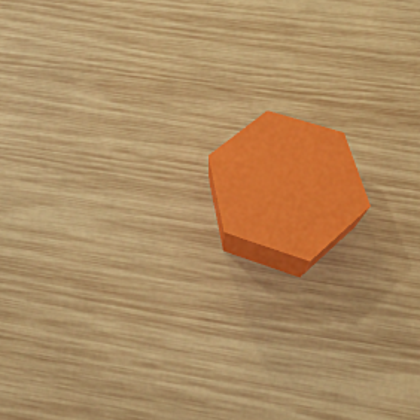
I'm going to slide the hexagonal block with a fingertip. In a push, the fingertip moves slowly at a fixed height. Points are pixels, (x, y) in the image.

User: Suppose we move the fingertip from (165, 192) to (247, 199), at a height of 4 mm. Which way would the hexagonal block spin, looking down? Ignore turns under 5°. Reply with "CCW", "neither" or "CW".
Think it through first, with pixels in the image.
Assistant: In the image, it goes mostly right.
The center of mass is at (283, 192). Projected to the push's height, it's at (280, 199).
The push's line passes through the center of mass.
Pushing right, through the center of mass, slides it with almost no turn.
Answer: neither
